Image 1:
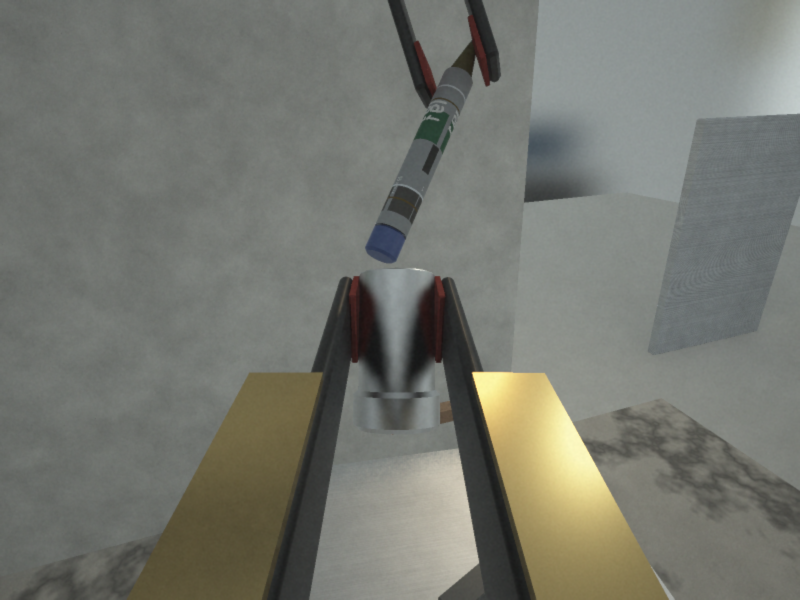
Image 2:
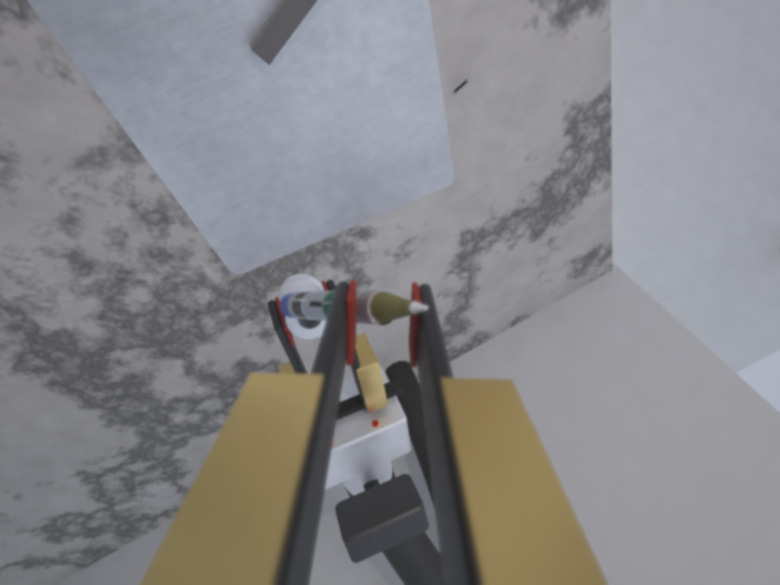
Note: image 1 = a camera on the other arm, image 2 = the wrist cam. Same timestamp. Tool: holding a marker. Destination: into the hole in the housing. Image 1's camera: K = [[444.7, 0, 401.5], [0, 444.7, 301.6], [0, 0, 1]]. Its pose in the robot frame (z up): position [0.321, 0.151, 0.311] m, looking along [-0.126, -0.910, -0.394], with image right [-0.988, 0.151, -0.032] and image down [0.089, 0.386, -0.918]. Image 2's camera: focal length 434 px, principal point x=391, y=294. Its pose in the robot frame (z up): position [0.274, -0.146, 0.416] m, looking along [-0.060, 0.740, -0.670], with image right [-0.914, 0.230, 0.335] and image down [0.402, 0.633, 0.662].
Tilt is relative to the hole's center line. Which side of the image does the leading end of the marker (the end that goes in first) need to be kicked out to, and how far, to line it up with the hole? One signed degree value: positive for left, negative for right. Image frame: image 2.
-22°

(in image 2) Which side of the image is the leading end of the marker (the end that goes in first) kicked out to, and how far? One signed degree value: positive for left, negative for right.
22°

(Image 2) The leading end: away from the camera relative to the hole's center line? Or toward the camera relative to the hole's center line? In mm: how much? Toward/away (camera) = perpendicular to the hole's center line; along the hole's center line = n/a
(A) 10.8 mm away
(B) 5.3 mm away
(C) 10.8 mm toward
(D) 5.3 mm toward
C

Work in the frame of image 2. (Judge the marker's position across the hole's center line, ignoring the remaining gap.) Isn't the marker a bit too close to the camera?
Yes

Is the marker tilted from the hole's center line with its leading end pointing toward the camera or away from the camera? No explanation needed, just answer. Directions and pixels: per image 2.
Away

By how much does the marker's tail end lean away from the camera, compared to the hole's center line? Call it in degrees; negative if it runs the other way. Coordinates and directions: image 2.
-7
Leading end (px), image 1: x=379, y=256
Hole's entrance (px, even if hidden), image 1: x=397, y=274
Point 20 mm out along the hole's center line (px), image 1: x=397, y=215
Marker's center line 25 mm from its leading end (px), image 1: x=406, y=196
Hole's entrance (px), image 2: x=309, y=316
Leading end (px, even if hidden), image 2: x=291, y=305
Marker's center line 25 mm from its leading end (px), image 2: x=313, y=305
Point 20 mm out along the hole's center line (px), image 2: x=314, y=328
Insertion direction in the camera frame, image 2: [-0.27, -0.22, 0.93]
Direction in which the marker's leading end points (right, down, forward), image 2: [-0.58, 0.01, 0.82]
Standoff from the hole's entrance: 8.3 mm
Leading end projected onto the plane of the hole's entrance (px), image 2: x=290, y=300
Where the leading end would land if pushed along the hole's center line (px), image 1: x=379, y=280
